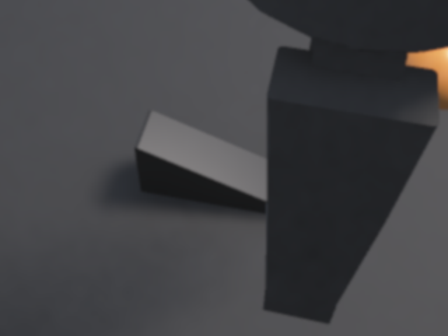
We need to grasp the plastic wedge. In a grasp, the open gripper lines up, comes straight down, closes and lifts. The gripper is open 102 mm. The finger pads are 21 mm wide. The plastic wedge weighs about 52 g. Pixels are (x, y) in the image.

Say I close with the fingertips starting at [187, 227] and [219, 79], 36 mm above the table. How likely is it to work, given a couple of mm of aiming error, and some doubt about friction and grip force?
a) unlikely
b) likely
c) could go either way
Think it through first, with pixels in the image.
Way in: clear.
Between the pads: nothing. They close 4 mm short of it.
Answer: a
